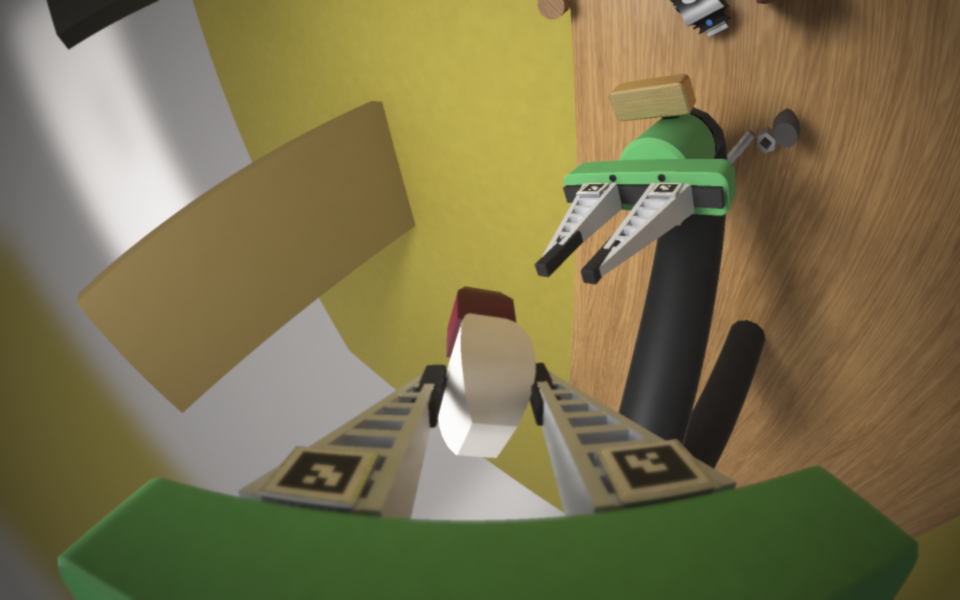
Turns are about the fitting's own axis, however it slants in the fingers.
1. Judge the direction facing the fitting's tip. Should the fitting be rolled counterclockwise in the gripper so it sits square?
No
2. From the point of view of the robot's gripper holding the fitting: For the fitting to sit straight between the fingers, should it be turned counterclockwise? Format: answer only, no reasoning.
Yes
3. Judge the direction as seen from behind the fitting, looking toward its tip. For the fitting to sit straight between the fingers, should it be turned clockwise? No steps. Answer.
No
